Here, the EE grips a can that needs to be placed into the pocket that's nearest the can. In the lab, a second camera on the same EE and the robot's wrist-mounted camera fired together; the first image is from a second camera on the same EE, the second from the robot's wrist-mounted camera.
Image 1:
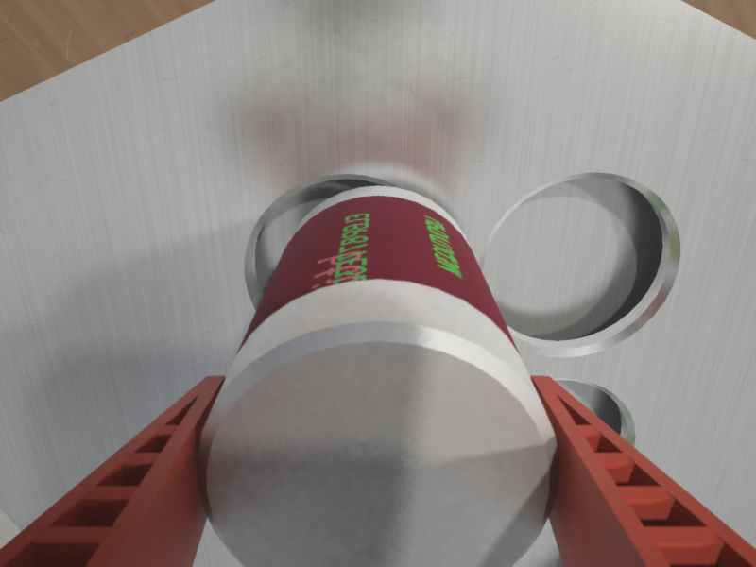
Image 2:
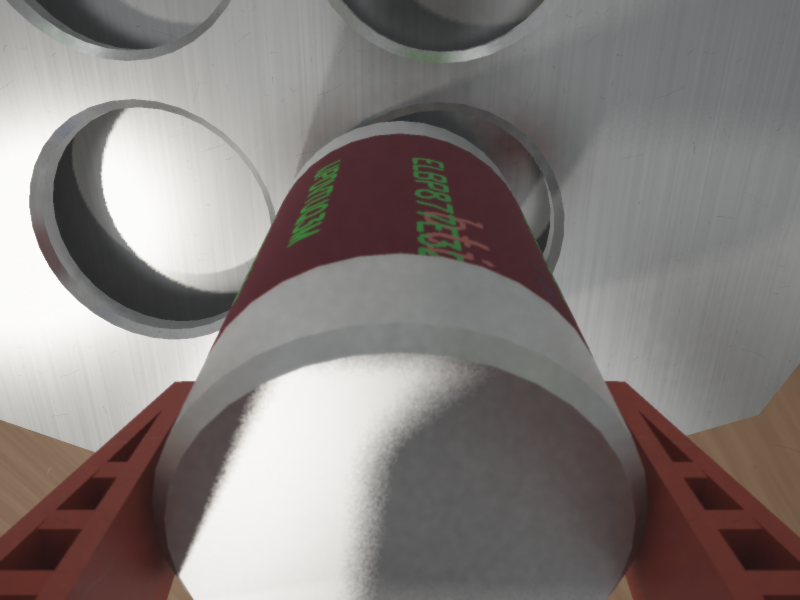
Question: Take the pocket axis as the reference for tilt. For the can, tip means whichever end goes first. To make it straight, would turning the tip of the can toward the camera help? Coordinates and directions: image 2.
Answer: No
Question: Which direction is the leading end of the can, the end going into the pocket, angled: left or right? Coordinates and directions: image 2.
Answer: left
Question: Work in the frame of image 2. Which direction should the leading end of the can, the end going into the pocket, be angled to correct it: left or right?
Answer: right
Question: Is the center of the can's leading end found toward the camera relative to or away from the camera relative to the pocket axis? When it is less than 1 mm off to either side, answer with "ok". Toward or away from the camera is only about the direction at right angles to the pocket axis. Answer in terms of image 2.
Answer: ok
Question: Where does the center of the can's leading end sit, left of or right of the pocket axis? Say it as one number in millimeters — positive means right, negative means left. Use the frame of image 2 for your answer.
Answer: -8.5
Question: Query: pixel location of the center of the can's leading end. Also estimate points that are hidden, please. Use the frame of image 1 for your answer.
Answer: (378, 279)
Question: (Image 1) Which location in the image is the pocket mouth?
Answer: (348, 274)
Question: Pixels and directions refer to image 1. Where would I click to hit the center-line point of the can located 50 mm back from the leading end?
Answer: (378, 367)
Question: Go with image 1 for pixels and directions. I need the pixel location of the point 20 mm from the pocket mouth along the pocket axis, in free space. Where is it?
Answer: (347, 307)
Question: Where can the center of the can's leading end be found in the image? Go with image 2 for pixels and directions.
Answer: (399, 239)
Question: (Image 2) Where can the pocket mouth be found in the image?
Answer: (436, 233)
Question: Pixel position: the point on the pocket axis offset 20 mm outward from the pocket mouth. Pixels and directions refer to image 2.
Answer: (438, 263)
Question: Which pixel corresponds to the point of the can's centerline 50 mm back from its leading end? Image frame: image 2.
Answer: (399, 359)
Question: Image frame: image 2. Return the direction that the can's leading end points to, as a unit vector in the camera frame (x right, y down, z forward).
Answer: [0.00, -0.47, 0.88]
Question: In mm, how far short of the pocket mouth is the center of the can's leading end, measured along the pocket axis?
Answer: 3.9 mm
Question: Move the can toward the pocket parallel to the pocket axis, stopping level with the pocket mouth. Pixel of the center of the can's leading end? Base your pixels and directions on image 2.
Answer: (400, 233)
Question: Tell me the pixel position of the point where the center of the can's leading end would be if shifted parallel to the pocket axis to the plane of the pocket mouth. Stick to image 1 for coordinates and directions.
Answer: (377, 273)
